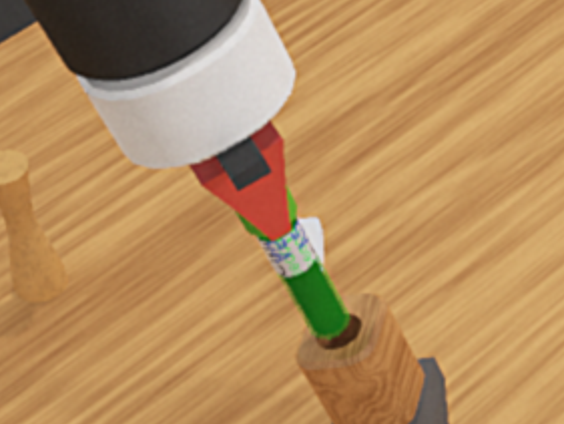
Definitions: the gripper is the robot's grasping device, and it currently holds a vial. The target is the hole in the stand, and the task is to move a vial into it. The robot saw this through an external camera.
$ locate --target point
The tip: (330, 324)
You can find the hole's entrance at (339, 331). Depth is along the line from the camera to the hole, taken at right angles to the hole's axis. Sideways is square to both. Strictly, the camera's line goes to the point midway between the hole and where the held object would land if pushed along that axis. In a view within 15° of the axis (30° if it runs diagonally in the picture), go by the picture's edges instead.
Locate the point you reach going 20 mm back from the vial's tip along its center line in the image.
(309, 286)
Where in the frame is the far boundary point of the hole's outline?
(331, 318)
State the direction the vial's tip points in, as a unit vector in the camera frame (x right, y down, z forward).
[0.27, 0.62, 0.74]
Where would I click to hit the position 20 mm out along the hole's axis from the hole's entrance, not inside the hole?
(316, 292)
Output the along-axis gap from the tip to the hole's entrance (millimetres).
4.2
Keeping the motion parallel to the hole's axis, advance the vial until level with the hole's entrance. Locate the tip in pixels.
(335, 332)
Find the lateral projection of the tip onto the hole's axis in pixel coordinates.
(334, 323)
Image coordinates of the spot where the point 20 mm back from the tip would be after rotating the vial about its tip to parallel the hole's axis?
(308, 284)
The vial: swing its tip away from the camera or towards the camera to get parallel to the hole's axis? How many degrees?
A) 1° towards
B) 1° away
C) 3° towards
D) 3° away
C
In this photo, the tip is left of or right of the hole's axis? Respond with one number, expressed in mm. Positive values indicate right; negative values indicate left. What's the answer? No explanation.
-1.4
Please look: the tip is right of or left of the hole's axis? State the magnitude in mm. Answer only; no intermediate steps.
1.4 mm left
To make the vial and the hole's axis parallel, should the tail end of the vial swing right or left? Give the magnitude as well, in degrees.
0°
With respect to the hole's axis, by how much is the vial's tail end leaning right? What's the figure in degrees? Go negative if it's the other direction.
0
